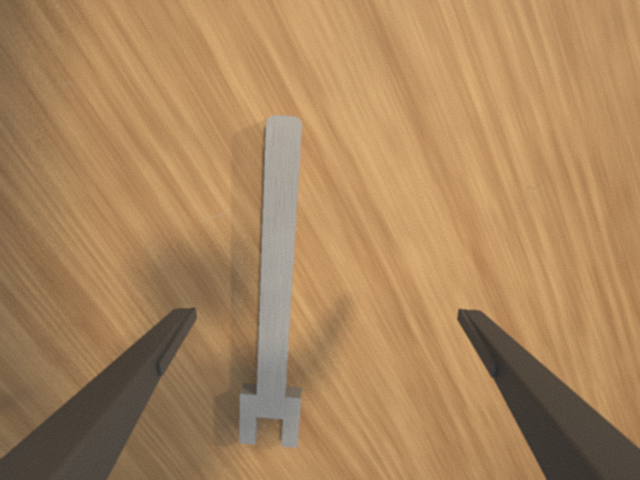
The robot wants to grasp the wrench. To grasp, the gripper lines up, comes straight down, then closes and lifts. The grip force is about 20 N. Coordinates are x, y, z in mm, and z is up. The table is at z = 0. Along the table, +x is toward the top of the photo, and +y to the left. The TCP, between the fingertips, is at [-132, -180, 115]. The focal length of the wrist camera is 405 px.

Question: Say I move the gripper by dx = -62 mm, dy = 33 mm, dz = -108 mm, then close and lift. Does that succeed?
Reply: Yes
